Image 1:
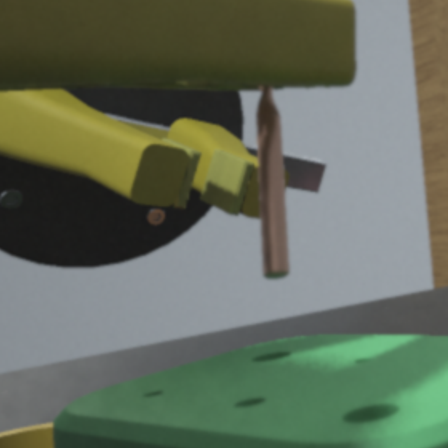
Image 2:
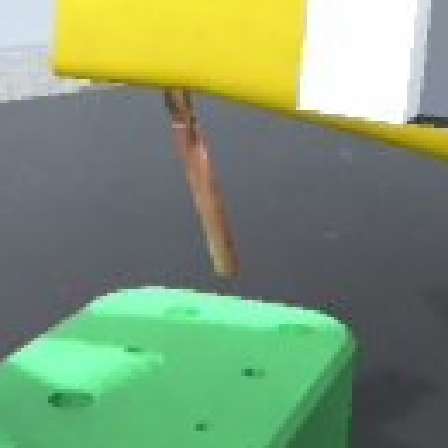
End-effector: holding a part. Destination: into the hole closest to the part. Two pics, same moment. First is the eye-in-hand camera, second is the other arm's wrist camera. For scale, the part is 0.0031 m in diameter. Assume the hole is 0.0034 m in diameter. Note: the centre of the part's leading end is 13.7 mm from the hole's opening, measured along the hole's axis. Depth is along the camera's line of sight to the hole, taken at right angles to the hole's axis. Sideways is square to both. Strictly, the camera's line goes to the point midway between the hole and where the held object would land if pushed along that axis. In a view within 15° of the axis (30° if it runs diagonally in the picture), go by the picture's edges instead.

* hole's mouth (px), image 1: [249, 402]
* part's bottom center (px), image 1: [276, 276]
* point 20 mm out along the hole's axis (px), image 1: [237, 228]
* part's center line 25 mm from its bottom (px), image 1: [267, 94]
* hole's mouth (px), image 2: [255, 372]
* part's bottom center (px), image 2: [227, 271]
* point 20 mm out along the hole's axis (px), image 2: [261, 229]
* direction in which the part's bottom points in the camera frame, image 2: [0.32, 0.83, 0.46]
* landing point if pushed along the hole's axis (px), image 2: [224, 366]
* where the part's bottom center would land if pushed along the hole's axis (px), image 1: [284, 390]
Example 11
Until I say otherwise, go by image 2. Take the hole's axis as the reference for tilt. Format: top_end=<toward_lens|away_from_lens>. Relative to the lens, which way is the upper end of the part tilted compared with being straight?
top_end=toward_lens
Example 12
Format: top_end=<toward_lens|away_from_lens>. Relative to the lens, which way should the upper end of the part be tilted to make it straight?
top_end=away_from_lens
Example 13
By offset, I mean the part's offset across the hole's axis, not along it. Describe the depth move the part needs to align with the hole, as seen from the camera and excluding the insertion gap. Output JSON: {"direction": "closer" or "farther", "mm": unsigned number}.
{"direction": "closer", "mm": 1.9}
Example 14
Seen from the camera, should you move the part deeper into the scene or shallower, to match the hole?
Shallower
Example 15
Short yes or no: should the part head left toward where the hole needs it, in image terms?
No
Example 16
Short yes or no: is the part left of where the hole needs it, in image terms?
Yes
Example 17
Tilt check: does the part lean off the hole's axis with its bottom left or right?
right
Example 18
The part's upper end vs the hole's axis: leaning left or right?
left
